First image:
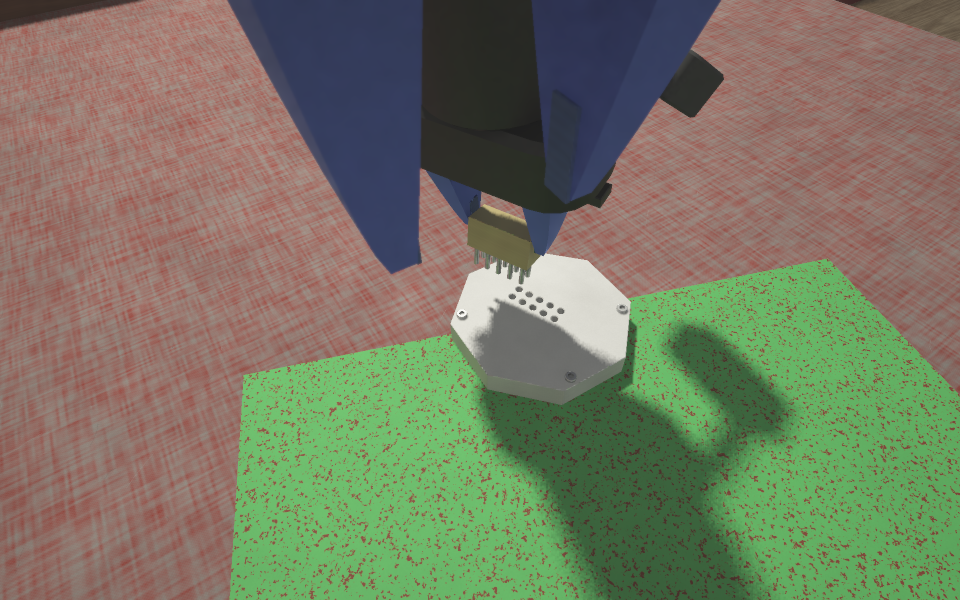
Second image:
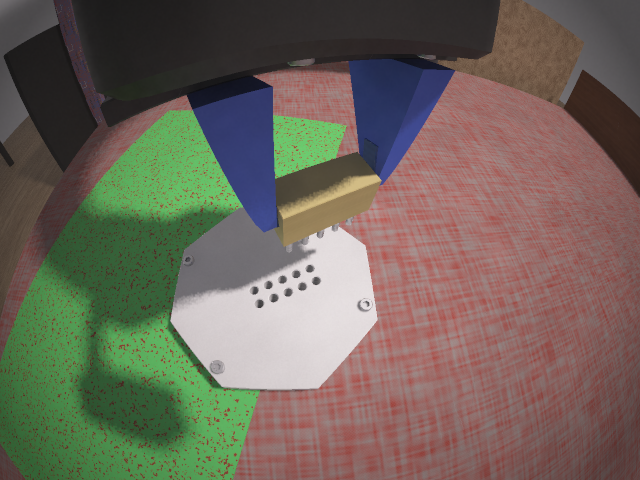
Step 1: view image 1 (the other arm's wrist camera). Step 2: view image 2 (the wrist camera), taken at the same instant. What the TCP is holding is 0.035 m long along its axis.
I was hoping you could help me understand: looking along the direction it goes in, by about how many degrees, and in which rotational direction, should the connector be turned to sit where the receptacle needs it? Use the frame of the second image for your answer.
4° clockwise
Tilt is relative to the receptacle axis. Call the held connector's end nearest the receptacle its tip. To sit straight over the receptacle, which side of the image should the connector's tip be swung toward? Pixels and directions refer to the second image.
Right
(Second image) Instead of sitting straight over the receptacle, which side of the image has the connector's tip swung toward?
Left
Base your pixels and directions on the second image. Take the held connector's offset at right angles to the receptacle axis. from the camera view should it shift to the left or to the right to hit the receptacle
to the left
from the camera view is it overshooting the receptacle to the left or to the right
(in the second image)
to the right
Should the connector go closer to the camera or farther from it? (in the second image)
Closer
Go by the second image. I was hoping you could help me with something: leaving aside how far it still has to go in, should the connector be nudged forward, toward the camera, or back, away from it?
forward
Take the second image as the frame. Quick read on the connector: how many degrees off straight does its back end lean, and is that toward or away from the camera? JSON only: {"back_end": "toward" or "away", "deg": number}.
{"back_end": "toward", "deg": 7}
